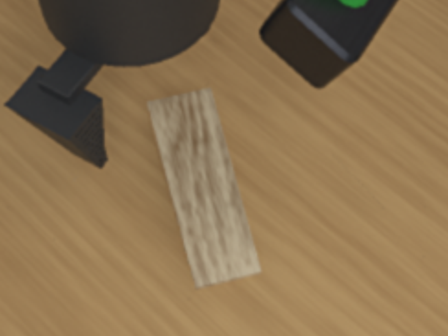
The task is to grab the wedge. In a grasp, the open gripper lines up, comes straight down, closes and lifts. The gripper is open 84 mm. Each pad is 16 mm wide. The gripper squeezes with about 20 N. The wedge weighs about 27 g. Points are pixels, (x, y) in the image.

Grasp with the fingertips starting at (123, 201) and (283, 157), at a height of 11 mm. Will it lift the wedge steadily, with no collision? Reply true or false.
true
